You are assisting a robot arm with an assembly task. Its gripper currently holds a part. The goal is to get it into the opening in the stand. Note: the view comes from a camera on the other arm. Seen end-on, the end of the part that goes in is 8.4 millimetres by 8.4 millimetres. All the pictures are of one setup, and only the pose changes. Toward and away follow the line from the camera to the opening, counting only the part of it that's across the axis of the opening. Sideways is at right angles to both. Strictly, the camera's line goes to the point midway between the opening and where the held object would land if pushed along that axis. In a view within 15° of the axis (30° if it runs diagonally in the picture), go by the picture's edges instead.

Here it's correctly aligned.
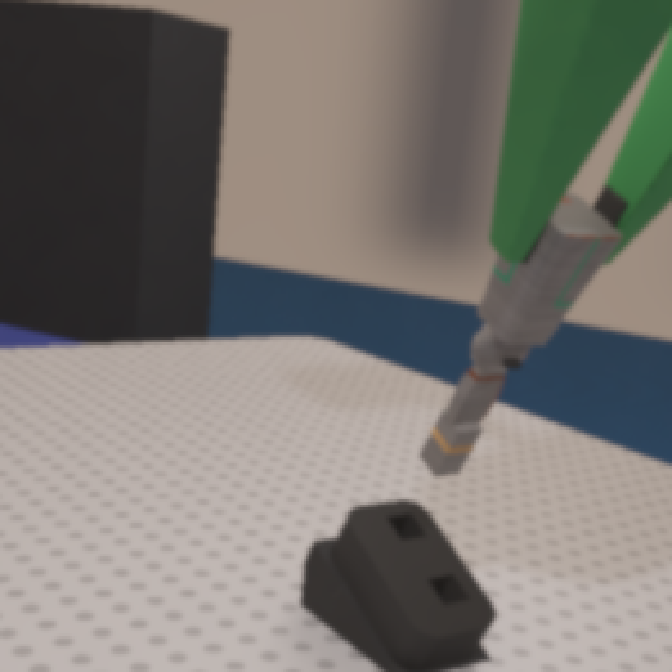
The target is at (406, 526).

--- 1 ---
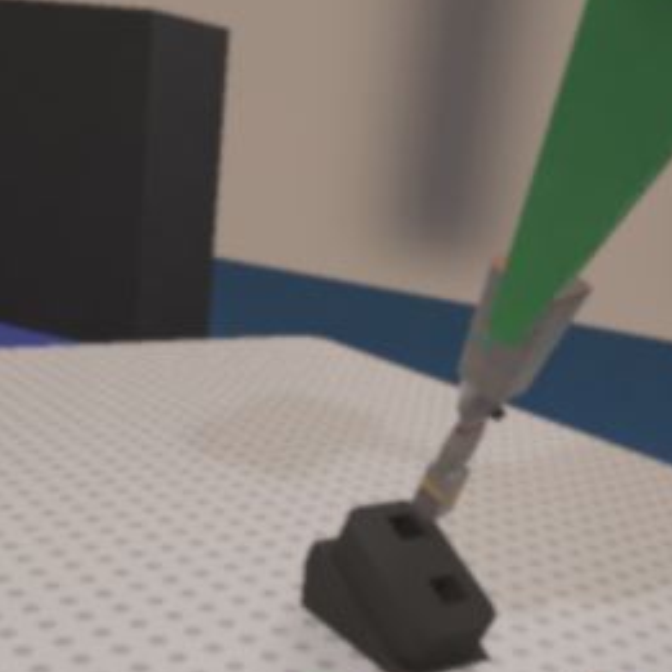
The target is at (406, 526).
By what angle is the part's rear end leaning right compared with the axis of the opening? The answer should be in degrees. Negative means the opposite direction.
-2
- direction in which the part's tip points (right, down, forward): [-0.32, 0.74, 0.59]

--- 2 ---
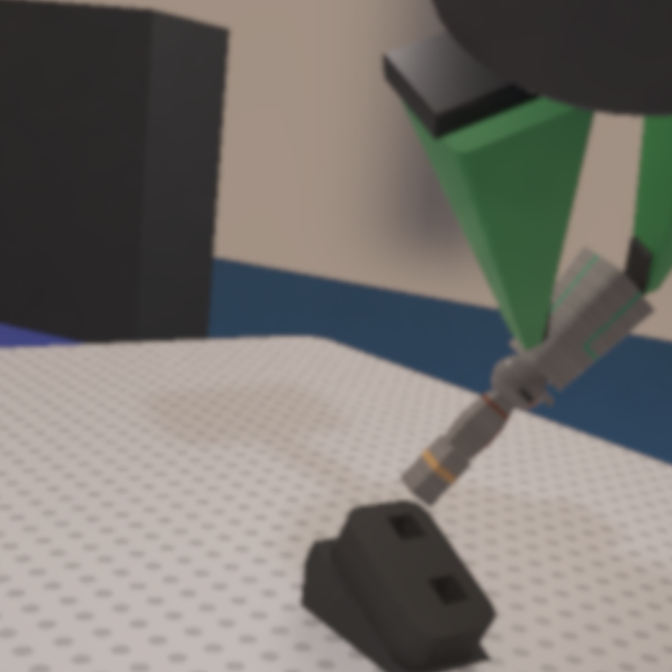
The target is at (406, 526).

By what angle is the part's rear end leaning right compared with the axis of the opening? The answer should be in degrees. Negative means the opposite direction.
16
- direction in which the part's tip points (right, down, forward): [-0.68, 0.72, 0.10]

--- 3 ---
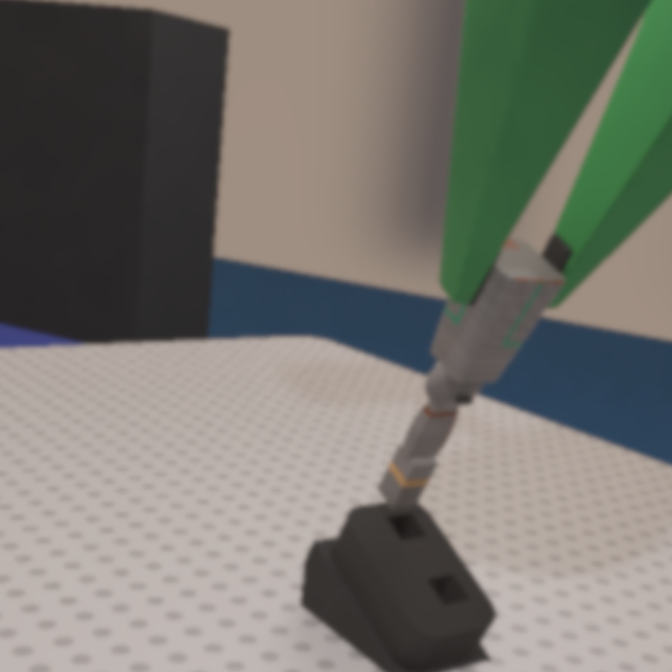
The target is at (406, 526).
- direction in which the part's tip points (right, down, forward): [-0.37, 0.77, 0.52]

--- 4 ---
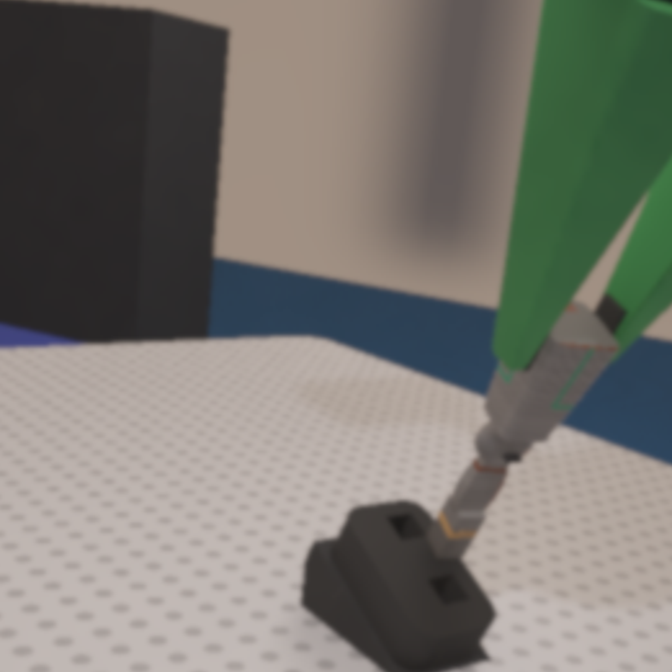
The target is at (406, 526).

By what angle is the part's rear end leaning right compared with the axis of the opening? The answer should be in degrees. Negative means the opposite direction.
0
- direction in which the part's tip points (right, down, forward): [-0.36, 0.74, 0.56]
